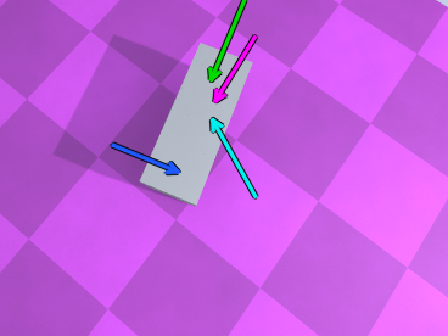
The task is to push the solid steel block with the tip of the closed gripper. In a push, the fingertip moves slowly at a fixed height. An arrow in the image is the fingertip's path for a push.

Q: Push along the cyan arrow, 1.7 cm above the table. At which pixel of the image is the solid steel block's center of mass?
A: (197, 128)

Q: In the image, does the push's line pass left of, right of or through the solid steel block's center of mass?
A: Right of it

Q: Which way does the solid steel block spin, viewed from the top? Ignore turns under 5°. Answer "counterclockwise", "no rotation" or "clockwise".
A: counterclockwise
